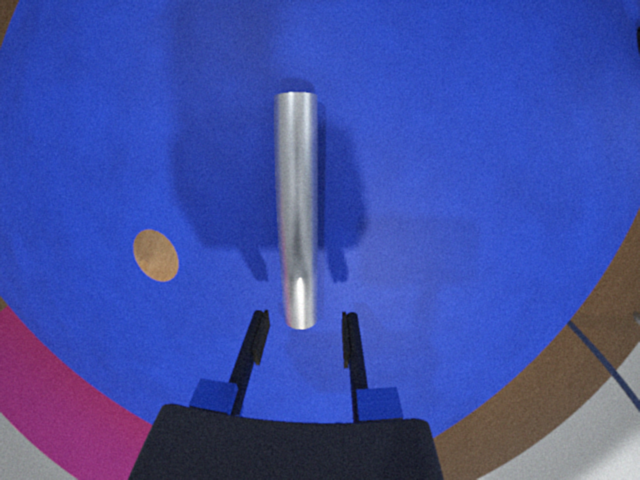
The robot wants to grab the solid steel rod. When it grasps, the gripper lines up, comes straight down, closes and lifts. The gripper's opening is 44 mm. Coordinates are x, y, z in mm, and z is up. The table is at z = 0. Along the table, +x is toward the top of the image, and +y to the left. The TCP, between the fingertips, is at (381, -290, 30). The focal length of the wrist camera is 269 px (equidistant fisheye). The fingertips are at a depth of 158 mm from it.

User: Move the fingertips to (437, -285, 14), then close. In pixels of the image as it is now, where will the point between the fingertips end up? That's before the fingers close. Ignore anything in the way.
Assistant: (297, 220)

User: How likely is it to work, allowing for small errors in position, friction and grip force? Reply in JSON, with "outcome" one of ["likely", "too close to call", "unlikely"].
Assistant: {"outcome": "too close to call"}
